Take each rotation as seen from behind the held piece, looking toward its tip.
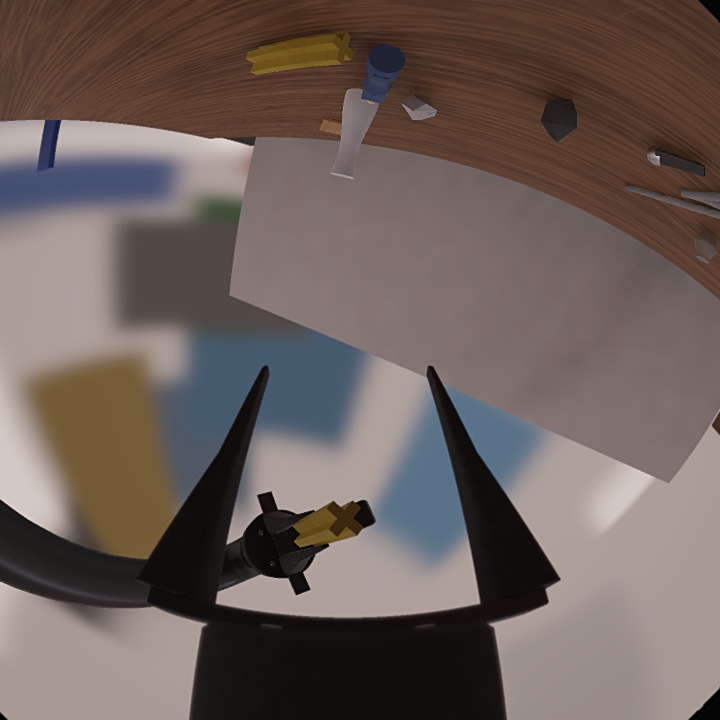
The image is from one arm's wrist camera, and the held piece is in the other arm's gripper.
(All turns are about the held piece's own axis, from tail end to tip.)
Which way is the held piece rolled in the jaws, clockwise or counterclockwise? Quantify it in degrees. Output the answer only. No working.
clockwise, 27 deg

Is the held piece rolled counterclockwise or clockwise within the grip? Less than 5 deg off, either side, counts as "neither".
clockwise
